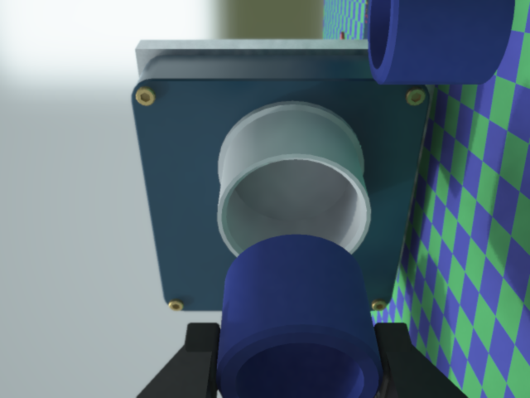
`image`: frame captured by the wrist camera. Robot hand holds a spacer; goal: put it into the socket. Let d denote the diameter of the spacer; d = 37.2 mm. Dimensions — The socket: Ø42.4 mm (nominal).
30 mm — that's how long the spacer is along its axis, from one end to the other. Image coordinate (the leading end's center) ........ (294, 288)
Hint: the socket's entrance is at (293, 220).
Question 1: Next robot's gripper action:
It's lined up and straight, so slide it straight in.

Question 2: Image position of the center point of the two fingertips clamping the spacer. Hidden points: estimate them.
(296, 334)

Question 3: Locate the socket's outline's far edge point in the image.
(296, 270)

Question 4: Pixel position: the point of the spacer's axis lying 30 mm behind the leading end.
(299, 385)

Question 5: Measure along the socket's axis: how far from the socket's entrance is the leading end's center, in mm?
29 mm

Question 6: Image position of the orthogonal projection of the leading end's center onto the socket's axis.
(298, 286)

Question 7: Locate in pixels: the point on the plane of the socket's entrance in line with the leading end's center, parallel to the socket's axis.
(290, 222)

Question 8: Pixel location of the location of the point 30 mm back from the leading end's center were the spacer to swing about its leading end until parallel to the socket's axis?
(299, 385)
